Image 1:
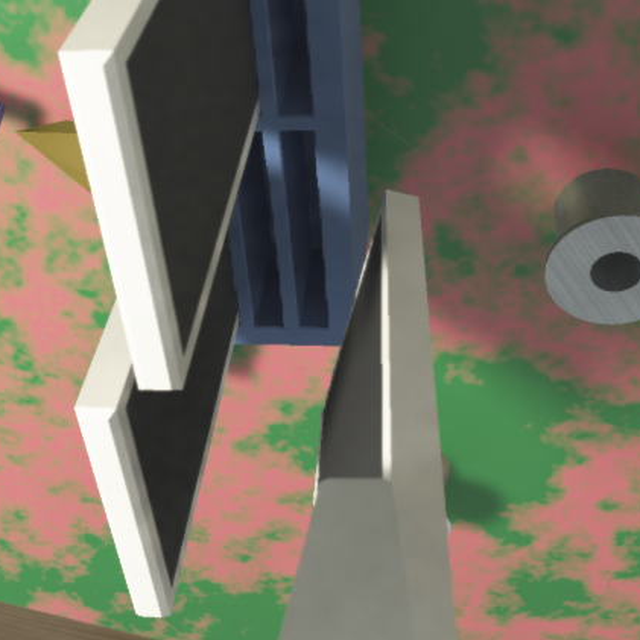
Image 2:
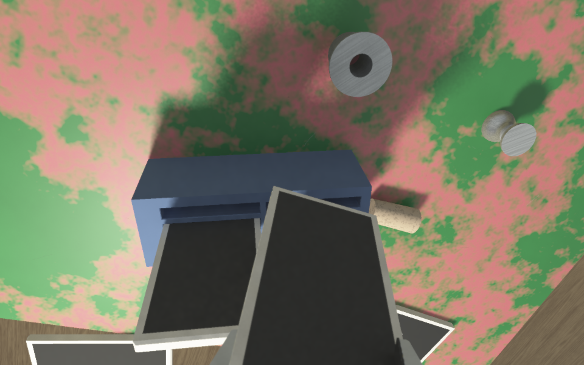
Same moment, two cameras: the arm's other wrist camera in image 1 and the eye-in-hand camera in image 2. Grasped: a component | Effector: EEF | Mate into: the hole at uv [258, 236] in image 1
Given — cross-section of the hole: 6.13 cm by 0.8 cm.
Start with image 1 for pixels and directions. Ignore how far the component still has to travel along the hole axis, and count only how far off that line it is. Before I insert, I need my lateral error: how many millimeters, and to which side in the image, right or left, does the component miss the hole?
28 mm, right
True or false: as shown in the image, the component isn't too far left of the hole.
True
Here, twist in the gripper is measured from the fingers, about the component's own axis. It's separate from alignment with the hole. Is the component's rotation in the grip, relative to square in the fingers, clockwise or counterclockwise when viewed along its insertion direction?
Clockwise
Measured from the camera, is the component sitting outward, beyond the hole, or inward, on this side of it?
Inward
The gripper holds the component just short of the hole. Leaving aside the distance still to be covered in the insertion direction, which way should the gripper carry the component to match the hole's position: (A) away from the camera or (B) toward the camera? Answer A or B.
A
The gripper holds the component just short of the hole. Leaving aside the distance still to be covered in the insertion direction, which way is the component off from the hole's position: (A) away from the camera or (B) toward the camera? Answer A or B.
B
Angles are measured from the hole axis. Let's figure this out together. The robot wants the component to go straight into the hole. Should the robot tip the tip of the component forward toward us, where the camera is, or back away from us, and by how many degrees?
Forward toward us, 11 degrees.
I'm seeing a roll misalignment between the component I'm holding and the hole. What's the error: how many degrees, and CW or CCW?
16° CW
